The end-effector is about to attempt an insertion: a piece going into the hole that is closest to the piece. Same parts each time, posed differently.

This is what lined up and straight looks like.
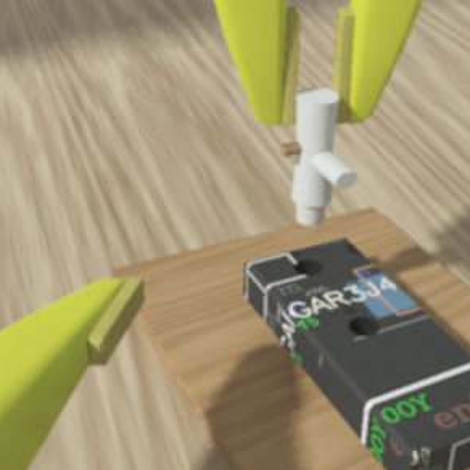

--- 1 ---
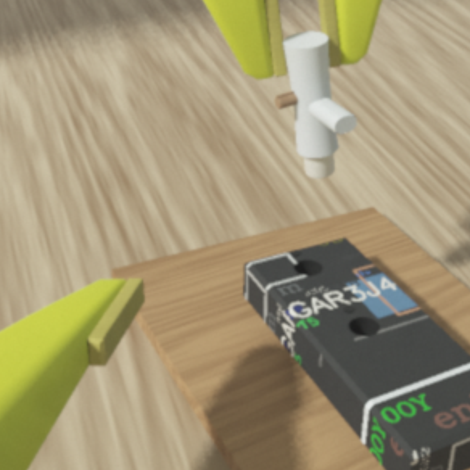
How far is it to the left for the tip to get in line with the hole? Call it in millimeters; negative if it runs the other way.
1

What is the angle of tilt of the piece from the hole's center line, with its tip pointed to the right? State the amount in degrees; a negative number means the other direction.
9
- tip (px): [320, 171]
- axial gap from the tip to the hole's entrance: 24 mm
